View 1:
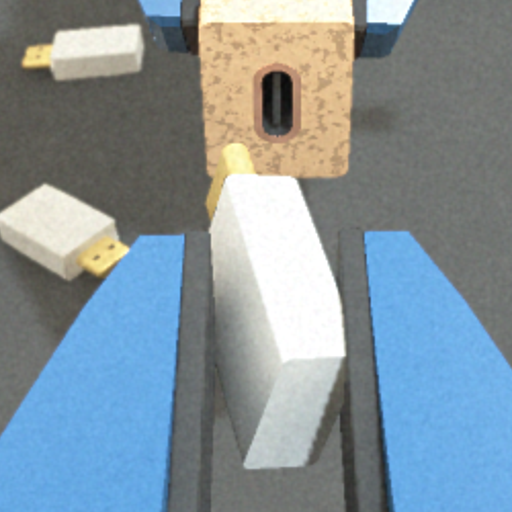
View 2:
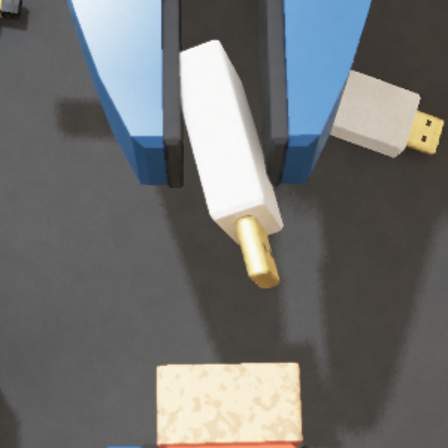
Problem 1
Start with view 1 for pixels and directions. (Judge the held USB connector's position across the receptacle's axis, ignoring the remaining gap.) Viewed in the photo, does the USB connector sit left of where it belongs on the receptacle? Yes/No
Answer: Yes

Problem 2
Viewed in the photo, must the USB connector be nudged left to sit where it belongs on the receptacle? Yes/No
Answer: No

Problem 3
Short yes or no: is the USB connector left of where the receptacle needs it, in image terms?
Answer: Yes

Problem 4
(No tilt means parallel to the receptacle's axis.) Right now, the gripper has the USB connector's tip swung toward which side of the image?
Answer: Left

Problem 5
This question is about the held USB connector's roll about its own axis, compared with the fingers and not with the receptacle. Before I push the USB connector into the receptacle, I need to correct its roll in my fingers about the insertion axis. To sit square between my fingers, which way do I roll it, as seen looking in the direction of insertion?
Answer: Counterclockwise

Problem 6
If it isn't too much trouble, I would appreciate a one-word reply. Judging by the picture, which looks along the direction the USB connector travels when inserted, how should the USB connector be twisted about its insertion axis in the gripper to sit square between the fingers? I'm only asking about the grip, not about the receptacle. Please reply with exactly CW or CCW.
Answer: CCW

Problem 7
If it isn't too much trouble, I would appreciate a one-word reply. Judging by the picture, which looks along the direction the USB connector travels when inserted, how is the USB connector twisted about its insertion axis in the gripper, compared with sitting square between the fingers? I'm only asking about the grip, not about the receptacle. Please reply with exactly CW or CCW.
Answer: CW

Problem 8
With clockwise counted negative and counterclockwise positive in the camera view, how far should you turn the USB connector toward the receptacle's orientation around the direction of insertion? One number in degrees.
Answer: +16°

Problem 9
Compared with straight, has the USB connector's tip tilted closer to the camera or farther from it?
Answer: Farther from the camera.

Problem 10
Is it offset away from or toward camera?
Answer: Toward
